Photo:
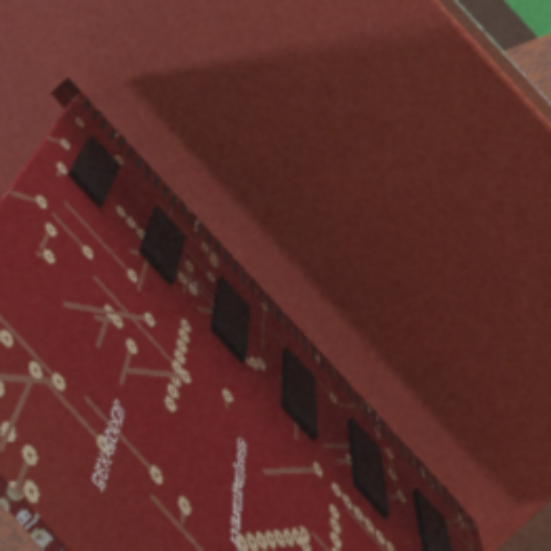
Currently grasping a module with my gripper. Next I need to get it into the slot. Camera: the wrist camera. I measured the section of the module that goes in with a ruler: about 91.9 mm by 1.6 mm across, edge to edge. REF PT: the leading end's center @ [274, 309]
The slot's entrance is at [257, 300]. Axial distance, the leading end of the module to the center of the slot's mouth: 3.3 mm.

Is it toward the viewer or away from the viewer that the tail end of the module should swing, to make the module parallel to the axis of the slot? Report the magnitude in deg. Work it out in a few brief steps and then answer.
If it were straight, the module would be seen about 30° from end-on
It's seen about 30° from end-on
Its tail end leans 30 - 30 = 0°
Answer: 0 degrees

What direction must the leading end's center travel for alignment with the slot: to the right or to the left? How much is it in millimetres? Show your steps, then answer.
Leading end at [274, 309], slot at [257, 300]
Gap along the axis ≈ 3.3 mm
Pushed straight in, it lands at [275, 298]
Its miss has a component of 17.8 px to the right
Scale that way ≈ 6.22 px/mm
Offset = 17.8 / 6.22 = 2.9 mm
Answer: left, 2.9 mm

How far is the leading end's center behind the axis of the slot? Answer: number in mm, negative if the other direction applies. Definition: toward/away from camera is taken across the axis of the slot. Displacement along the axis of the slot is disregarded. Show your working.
Leading end at [274, 309], slot at [257, 300]
Gap along the axis ≈ 3.3 mm
Pushed straight in, it lands at [275, 298]
Its miss has a component of 3.4 px toward the viewer
Scale that way ≈ 6.22 px/mm
Offset = 3.4 / 6.22 = 0.5 mm
Answer: -0.5

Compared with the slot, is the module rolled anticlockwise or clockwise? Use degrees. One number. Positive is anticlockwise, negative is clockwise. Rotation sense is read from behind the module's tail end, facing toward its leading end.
0
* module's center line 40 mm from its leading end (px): [268, 515]
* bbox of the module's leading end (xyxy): [83, 101, 466, 517]
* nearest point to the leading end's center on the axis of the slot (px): [256, 312]
